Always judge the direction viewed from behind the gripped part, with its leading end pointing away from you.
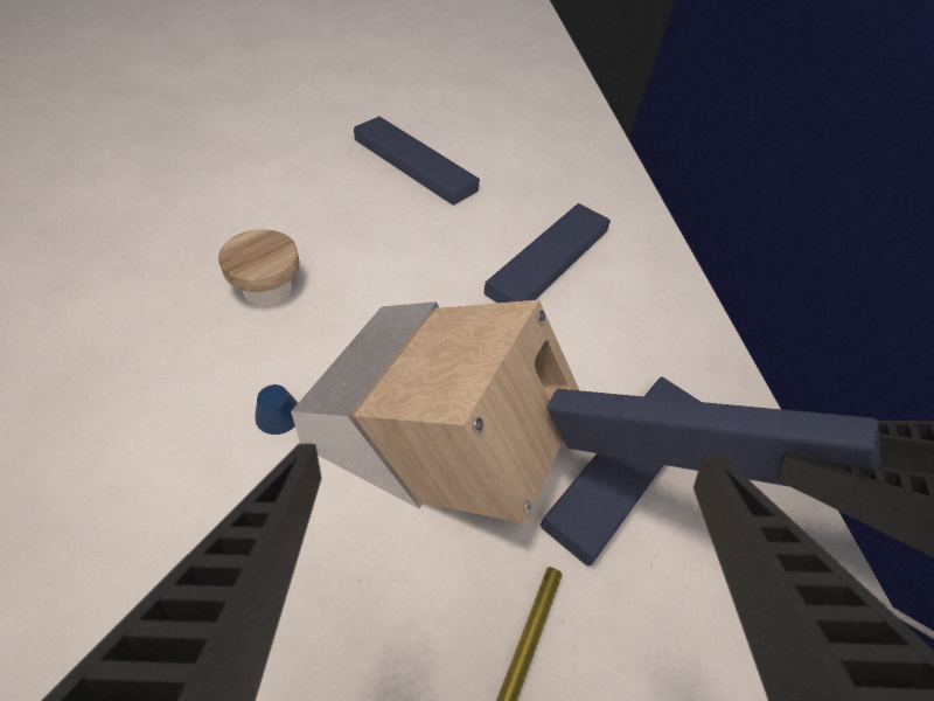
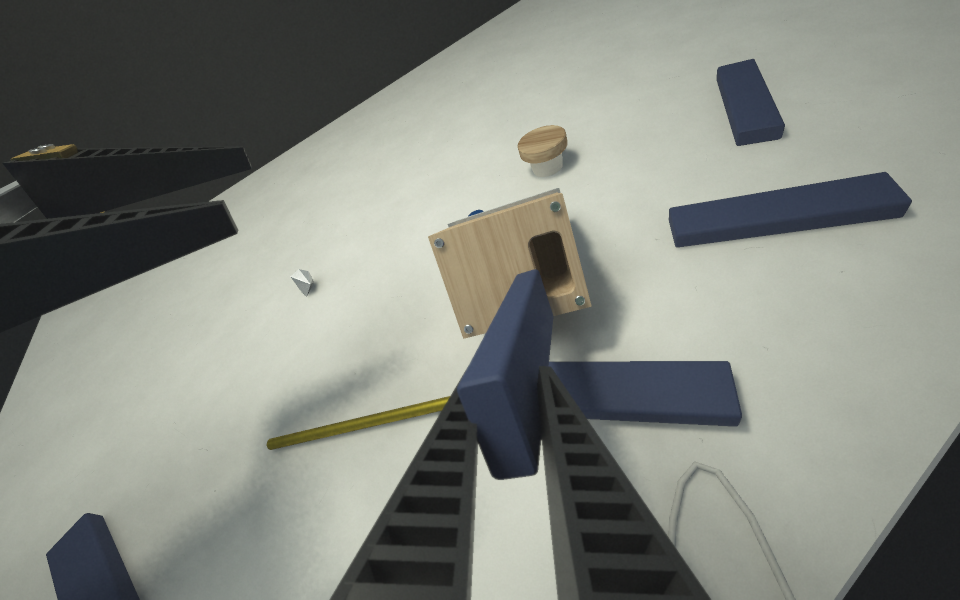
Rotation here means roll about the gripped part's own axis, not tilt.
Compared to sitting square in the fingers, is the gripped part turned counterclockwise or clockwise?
Counterclockwise
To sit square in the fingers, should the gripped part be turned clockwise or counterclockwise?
Clockwise
